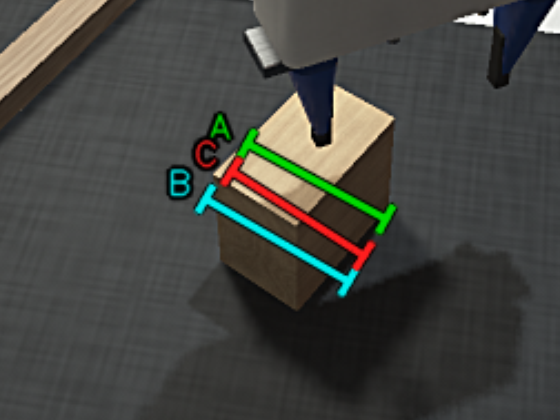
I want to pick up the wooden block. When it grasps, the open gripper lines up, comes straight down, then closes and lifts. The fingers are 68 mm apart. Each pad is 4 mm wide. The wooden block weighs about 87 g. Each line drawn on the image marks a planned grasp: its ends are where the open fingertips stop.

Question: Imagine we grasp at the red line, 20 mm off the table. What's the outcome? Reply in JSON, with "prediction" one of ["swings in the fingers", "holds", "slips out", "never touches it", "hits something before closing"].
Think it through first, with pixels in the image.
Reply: Open fingertips: (231, 171) and (363, 255)
Way in: clear.
The fingers overlap it by 37 mm from their tips.
Width at the pads: 39 mm
Once gripped, the pads press on it head-on.
Weight: about 87 g
Center of mass: (306, 190), 6 mm horizontally from the middle of where it's gripped
The pads can hold that.
Answer: {"prediction": "holds"}
